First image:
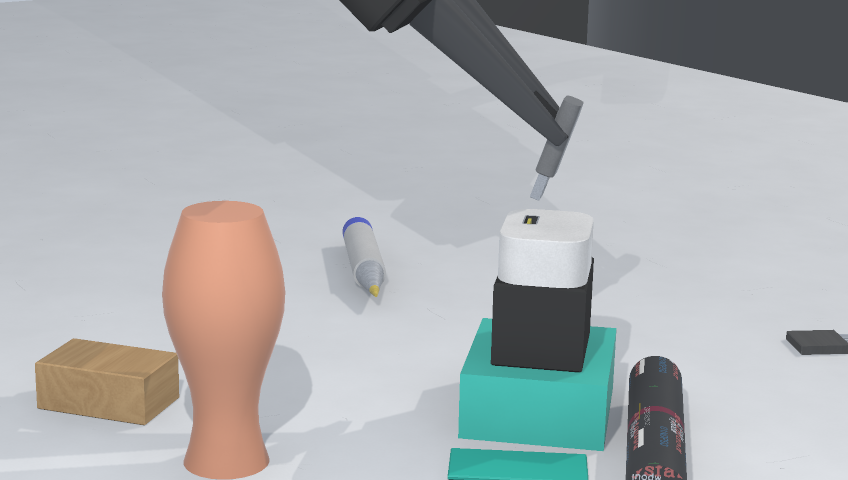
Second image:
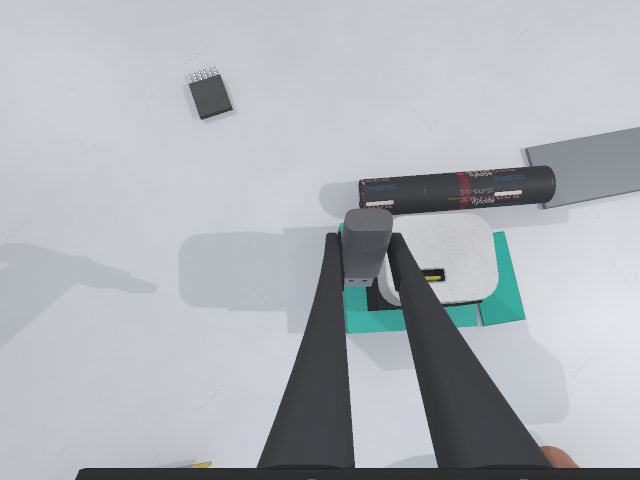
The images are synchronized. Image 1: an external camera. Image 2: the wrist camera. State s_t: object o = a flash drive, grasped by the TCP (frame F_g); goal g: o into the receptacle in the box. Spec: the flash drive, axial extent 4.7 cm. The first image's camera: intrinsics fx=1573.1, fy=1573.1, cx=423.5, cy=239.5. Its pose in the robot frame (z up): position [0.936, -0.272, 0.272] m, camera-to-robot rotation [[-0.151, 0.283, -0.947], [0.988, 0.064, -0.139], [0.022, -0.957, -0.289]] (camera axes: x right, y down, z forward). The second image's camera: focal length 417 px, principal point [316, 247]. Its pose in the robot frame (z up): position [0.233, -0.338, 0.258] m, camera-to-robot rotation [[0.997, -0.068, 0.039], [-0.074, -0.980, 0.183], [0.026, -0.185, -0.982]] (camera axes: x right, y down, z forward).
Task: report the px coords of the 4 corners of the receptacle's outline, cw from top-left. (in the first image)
[526, 215], [538, 216], [535, 224], [523, 223]

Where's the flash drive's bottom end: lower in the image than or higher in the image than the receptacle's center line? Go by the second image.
Lower

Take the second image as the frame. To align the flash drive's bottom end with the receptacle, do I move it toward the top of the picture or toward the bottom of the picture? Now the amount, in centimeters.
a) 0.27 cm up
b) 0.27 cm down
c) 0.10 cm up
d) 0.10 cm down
a

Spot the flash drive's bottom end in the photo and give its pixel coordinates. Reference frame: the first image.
[536, 196]

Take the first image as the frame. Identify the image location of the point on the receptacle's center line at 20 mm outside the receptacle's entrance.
[533, 174]

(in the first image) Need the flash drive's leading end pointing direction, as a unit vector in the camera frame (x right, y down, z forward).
[-0.33, 0.89, 0.32]

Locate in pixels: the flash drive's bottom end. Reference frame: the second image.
[356, 281]

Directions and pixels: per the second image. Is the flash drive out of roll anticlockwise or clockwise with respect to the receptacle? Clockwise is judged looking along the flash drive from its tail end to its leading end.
Clockwise

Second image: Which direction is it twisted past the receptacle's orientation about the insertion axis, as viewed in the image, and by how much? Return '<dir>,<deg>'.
clockwise,3.5

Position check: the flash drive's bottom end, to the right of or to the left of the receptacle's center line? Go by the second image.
Left

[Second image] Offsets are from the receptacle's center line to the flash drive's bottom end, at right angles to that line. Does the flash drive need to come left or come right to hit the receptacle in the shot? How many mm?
Right, 30.8 mm

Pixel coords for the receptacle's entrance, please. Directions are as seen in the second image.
[429, 275]

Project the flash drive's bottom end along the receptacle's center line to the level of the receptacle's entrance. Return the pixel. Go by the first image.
[536, 201]

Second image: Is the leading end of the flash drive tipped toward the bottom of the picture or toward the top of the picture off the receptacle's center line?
Down

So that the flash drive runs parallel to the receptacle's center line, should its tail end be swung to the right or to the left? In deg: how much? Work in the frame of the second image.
Right, 1.4°

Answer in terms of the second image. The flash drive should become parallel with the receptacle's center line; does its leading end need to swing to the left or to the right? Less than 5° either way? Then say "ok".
ok

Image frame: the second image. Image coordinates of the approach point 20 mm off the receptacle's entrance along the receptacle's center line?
[445, 269]

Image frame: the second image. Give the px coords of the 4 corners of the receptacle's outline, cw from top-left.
[413, 270], [443, 268], [445, 281], [415, 282]

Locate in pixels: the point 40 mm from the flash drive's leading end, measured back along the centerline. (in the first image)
[568, 114]

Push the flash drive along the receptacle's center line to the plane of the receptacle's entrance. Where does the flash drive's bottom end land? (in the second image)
[355, 282]

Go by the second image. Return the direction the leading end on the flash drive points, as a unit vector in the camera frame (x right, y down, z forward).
[0.00, 0.48, 0.88]

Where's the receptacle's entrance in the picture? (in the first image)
[531, 219]
